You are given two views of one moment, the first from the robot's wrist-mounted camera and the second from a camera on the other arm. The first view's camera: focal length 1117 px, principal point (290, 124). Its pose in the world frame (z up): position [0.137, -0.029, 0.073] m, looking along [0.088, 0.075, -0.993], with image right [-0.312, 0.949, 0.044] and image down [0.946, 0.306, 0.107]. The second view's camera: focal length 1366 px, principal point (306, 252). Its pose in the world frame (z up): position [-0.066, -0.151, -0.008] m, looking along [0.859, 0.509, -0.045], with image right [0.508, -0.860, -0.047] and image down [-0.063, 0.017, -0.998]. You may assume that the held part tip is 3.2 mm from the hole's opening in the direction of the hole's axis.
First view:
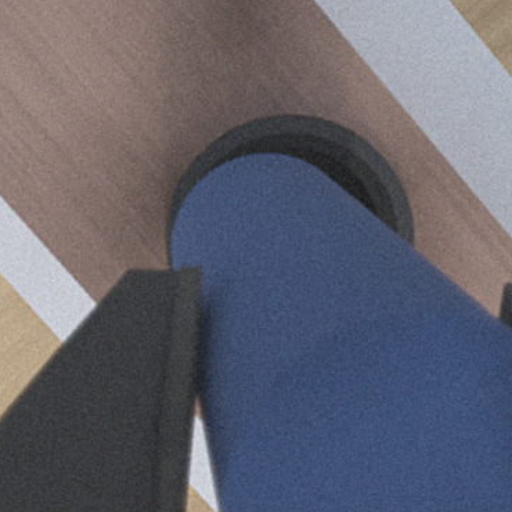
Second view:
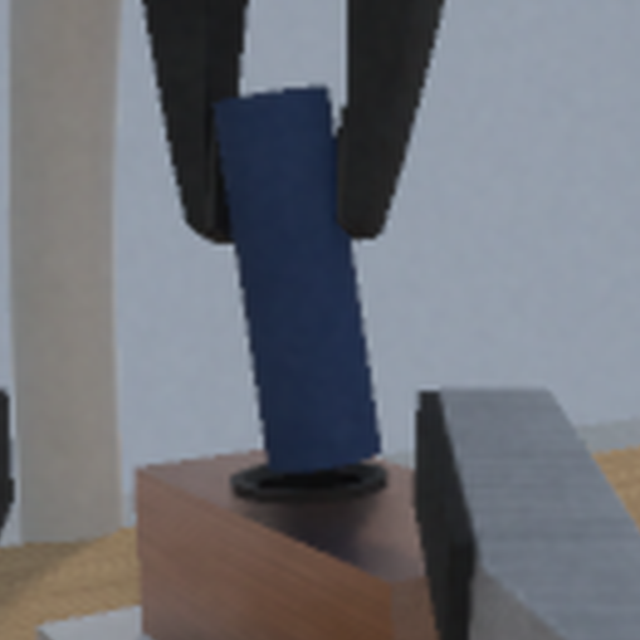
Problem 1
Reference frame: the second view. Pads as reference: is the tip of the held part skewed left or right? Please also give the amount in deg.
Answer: 6.0° right
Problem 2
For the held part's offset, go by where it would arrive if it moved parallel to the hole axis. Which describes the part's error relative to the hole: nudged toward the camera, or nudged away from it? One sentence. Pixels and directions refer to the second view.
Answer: It's nudged toward the camera.
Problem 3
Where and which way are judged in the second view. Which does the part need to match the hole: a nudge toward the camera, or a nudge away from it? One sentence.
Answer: It needs a nudge away from the camera.
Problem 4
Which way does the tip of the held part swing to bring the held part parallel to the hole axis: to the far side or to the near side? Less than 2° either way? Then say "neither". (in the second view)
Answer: neither
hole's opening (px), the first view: (290, 240)
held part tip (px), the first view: (265, 246)
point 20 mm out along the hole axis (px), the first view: (298, 279)
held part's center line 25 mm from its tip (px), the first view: (296, 298)
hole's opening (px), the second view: (309, 474)
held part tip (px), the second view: (324, 458)
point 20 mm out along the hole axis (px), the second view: (304, 373)
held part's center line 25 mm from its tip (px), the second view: (306, 332)
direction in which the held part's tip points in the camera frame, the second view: [0.15, 0.99, 0.03]
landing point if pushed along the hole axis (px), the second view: (325, 474)
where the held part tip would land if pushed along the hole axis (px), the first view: (264, 240)
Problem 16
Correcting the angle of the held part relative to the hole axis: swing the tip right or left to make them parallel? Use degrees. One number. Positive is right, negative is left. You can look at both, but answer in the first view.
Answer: 5.8
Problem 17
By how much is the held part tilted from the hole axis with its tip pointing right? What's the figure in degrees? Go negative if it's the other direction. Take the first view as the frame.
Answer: -5.8
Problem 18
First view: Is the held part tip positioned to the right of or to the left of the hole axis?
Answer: left
